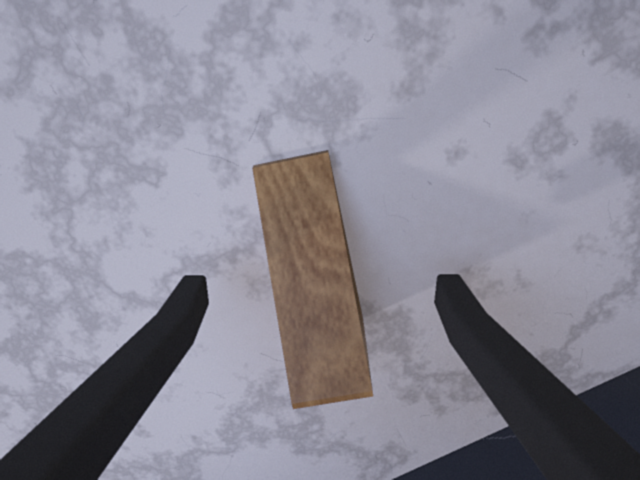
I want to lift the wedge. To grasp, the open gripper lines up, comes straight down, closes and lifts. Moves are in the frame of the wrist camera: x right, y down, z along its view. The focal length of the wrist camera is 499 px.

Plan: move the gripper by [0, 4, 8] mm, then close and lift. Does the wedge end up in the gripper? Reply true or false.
true

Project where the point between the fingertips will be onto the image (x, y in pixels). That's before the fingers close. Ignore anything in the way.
[321, 299]

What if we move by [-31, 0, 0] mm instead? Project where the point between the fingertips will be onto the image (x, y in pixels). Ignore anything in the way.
[211, 290]

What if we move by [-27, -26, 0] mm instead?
[222, 197]
